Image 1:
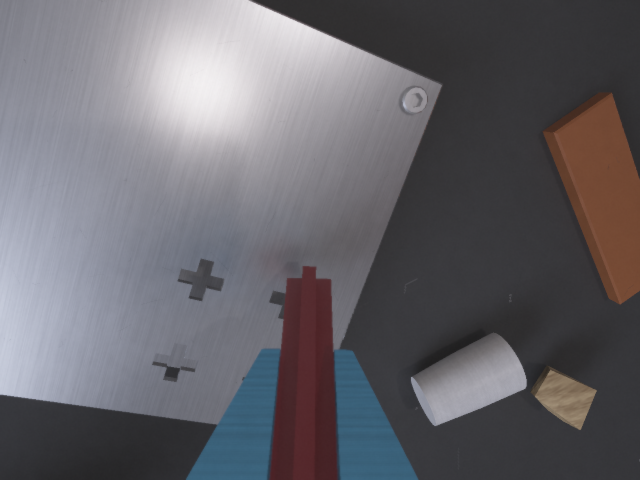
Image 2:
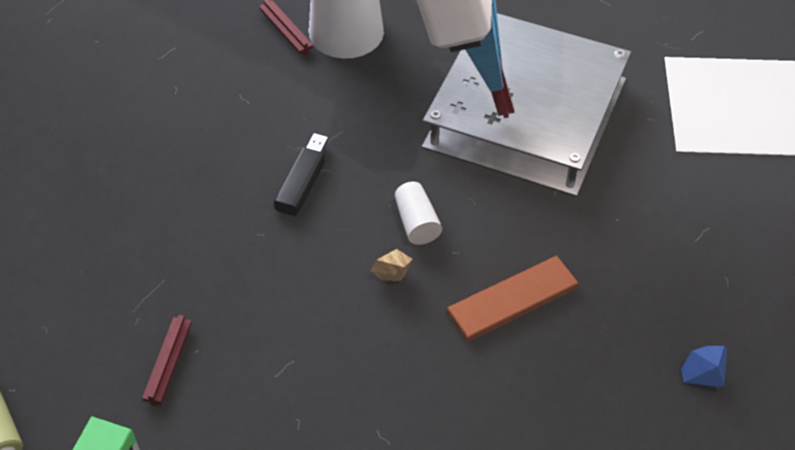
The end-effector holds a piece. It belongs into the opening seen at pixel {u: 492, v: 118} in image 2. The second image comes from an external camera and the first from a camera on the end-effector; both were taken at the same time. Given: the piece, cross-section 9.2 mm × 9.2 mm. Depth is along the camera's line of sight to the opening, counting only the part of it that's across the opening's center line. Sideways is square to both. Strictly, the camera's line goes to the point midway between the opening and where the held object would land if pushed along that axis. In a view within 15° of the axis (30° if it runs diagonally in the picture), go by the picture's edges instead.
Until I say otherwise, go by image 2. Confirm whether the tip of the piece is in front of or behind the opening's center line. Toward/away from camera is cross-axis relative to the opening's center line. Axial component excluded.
in front

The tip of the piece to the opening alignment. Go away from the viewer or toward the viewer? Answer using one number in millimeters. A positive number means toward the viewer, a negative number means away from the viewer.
-2.2

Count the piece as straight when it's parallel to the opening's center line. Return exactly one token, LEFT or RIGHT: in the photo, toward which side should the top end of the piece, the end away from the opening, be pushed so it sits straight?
RIGHT

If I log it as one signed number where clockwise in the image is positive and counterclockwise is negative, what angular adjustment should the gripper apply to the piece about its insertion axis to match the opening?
20°

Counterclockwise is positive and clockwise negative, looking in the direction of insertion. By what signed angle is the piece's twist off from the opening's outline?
+20°

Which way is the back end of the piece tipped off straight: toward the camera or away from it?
The back end is tipped away from the camera.
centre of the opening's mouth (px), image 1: (290, 301)
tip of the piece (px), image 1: (308, 283)
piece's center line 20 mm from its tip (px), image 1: (306, 358)
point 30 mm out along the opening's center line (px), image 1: (321, 375)
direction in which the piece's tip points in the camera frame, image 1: [-0.01, -0.57, 0.82]
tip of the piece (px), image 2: (506, 113)
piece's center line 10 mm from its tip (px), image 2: (502, 98)
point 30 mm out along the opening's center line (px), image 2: (495, 79)
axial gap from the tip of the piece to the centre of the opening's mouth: 7.5 mm
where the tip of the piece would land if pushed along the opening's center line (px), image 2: (505, 122)
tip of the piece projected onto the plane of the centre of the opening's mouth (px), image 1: (302, 270)

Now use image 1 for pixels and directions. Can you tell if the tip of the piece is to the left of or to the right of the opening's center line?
right

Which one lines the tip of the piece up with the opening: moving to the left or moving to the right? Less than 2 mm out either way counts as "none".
left
